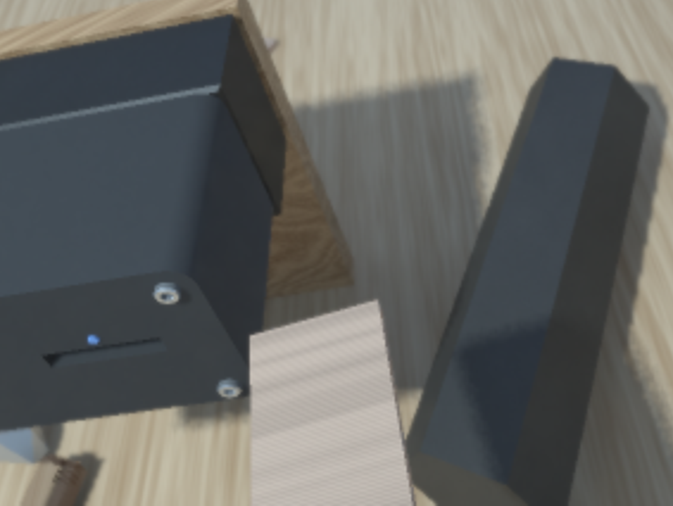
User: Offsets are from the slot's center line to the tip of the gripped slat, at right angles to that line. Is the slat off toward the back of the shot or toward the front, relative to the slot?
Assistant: Toward the front

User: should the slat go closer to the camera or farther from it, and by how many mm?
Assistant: farther from the camera, 23.2 mm

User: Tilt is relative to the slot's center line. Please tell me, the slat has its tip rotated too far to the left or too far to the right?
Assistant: Too far to the left.

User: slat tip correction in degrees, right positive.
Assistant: 5

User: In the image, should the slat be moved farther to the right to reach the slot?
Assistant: No

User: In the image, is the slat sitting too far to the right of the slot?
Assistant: Yes

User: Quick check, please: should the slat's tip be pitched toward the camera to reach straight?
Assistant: Yes
